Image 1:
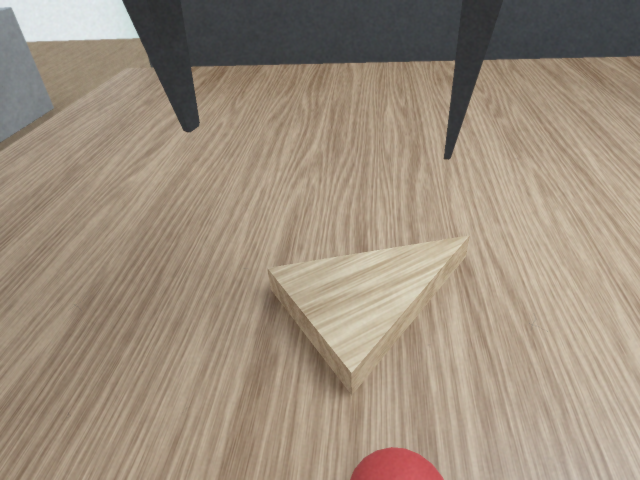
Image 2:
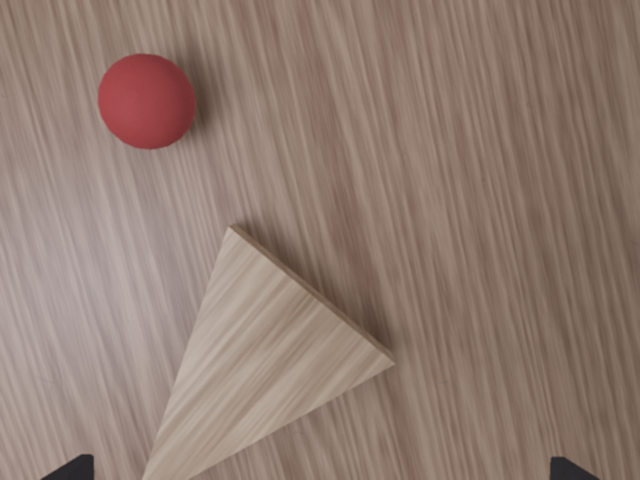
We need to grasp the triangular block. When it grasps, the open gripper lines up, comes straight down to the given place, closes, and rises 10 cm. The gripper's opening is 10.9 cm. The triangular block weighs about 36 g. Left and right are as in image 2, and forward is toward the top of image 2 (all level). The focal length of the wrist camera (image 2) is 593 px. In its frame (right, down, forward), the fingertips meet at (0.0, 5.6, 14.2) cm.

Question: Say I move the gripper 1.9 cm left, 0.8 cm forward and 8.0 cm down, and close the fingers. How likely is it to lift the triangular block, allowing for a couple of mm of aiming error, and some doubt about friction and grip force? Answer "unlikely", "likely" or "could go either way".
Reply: could go either way
